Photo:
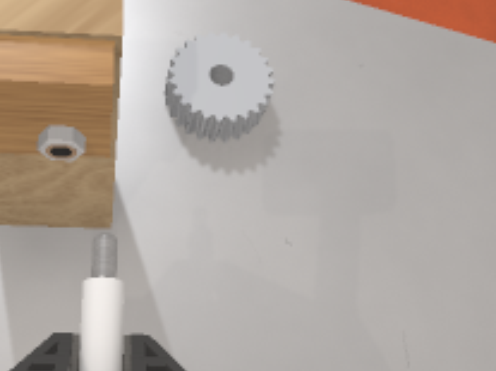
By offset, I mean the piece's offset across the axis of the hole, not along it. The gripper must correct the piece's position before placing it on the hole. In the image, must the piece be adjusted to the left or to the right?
To the left
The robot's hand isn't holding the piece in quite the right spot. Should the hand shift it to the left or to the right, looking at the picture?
It should shift it to the left.
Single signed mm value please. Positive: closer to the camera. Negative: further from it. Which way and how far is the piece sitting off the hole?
25.6
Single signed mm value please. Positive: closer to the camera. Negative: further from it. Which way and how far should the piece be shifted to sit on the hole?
-25.6
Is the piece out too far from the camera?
No
